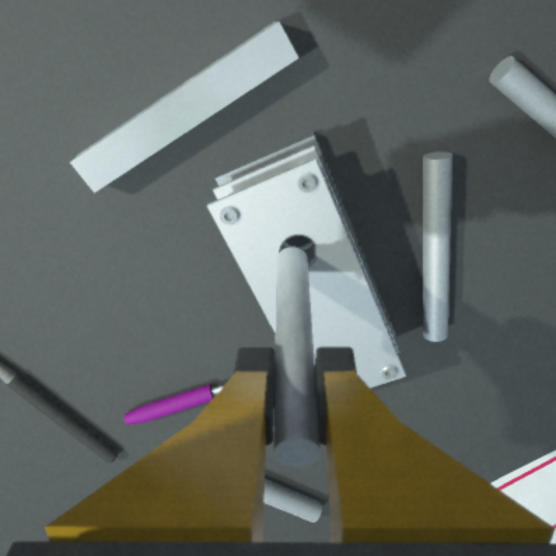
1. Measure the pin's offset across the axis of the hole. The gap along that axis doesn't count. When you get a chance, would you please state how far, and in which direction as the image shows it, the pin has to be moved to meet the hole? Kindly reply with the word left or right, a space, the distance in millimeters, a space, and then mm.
right 2.3 mm

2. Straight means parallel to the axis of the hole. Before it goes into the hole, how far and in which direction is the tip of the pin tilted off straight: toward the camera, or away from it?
7° toward the camera

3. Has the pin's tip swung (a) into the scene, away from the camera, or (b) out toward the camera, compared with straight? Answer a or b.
b

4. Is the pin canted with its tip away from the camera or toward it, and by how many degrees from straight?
Tip toward the camera, 7°

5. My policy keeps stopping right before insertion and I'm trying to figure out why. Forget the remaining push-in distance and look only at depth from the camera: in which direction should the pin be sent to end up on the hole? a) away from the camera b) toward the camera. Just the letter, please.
b

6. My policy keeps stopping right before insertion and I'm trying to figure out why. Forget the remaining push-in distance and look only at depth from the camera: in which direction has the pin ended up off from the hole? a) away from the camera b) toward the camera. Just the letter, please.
a

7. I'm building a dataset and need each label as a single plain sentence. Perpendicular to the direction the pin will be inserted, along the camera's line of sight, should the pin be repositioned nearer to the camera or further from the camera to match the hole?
It should be repositioned nearer to the camera.
